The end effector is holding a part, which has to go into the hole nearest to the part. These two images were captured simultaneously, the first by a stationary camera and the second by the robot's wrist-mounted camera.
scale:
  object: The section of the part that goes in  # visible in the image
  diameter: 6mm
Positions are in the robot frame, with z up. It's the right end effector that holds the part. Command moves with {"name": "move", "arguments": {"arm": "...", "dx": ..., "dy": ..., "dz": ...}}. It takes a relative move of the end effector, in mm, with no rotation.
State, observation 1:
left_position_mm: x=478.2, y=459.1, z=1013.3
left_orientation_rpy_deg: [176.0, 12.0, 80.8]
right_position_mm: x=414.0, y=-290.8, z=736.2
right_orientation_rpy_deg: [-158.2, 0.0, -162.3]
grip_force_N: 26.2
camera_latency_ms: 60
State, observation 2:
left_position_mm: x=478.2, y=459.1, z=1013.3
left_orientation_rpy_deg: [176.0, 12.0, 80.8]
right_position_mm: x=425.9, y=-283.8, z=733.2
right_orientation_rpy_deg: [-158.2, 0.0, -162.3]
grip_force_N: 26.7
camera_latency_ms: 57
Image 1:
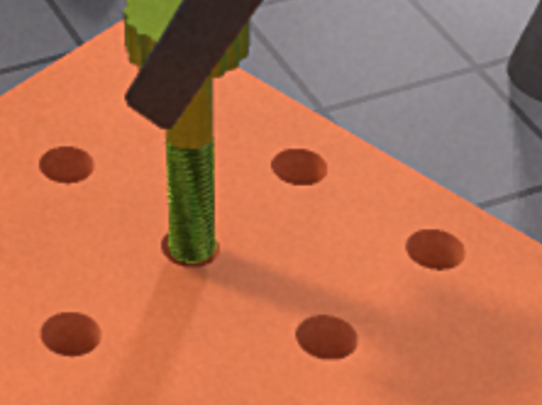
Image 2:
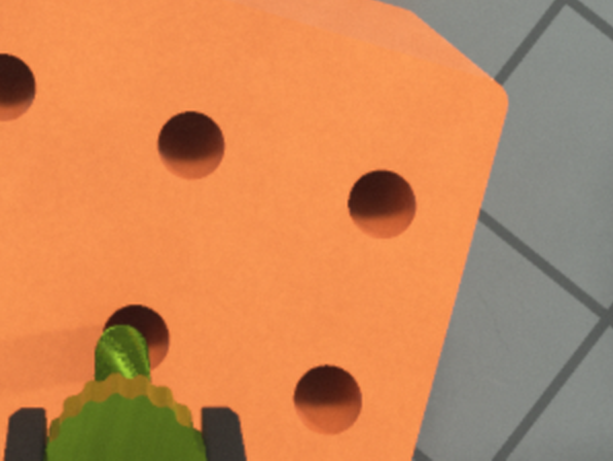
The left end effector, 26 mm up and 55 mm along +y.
{"name": "move", "arguments": {"arm": "left", "dx": 0.0, "dy": 55.0, "dz": 26.0}}
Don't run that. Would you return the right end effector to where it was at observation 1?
{"name": "move", "arguments": {"arm": "right", "dx": -11.9, "dy": -7.0, "dz": 3.0}}
